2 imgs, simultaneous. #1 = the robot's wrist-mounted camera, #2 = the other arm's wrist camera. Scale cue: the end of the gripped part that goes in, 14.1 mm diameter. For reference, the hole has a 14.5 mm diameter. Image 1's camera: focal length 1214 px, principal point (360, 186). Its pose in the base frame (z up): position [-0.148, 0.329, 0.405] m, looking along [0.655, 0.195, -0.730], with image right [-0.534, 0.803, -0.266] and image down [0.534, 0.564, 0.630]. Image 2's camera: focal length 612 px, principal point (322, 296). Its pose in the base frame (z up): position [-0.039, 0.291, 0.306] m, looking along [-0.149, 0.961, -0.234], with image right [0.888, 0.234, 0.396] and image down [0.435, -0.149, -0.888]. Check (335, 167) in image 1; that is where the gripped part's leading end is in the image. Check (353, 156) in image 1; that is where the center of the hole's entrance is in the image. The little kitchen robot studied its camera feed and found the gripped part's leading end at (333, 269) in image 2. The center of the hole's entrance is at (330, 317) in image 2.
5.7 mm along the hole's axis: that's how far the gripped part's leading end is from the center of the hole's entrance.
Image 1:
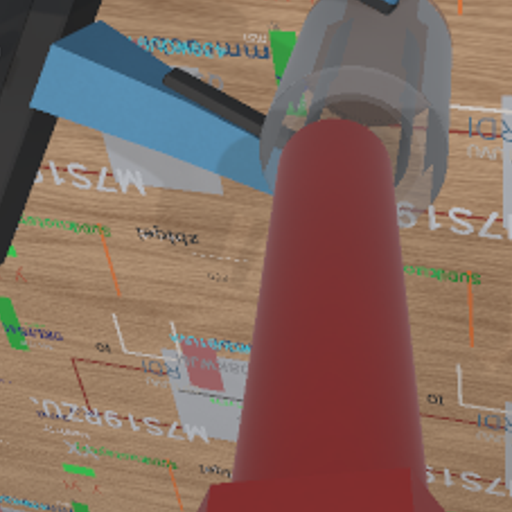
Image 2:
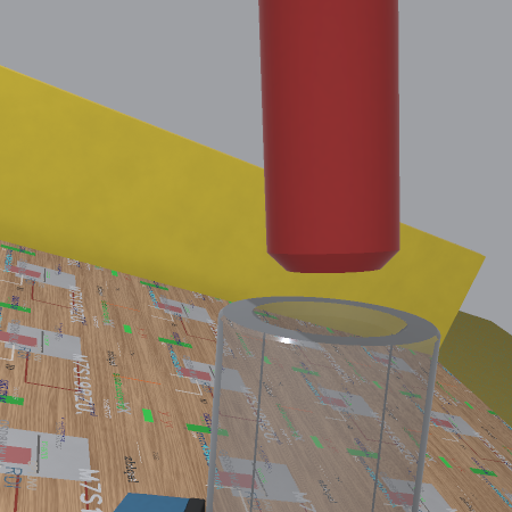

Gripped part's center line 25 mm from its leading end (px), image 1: (333, 247)
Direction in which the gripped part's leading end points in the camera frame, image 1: [-0.01, -0.35, 0.94]
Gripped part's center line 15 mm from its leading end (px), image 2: (330, 124)
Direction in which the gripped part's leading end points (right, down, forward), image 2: [0.02, 0.99, 0.12]
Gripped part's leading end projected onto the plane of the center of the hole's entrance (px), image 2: (328, 320)
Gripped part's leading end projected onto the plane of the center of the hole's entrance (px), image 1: (339, 149)
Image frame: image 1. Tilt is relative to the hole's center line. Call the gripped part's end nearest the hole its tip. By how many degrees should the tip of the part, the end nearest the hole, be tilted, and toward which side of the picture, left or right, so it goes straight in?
4° to the right
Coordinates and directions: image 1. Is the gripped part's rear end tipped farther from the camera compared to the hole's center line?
No
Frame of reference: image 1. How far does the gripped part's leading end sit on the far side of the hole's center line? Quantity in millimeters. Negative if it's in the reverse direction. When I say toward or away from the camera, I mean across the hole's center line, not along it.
-1
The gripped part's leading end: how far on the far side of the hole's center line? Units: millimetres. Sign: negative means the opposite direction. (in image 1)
-1
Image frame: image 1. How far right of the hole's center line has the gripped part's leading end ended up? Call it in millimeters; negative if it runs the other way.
-2
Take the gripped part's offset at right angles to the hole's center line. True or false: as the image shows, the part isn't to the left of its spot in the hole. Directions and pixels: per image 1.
False
